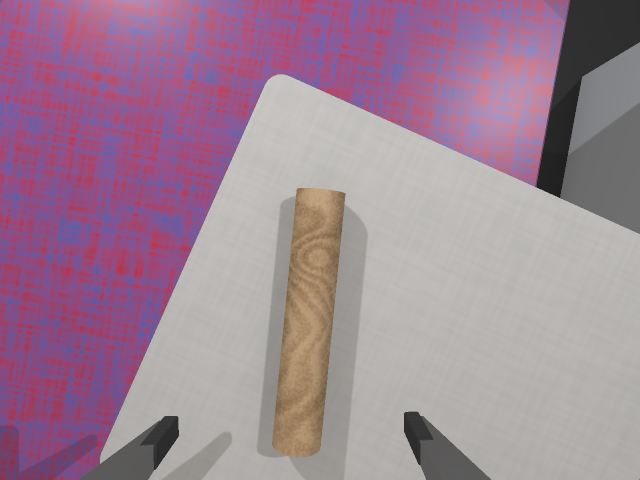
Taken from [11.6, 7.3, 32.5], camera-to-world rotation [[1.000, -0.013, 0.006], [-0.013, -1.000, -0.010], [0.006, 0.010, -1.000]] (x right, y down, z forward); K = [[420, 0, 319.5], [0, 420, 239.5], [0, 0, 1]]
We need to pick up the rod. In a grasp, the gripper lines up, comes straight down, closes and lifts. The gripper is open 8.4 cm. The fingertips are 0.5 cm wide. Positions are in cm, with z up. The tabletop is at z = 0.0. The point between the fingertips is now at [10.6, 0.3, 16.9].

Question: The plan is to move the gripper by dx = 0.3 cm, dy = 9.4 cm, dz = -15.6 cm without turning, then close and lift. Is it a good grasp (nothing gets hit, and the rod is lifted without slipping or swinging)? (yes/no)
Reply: yes

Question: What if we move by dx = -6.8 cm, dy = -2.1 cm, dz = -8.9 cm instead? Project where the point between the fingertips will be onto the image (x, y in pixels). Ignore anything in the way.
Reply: [185, 393]

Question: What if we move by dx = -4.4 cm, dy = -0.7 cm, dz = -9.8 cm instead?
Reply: [229, 364]

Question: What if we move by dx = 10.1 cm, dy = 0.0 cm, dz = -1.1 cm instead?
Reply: [543, 407]

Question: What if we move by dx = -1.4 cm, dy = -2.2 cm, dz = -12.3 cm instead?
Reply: [282, 375]

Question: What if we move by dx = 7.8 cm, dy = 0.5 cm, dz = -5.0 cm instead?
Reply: [455, 367]

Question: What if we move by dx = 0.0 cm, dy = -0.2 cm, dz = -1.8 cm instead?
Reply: [294, 410]

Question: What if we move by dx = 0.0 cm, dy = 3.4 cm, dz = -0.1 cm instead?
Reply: [290, 332]
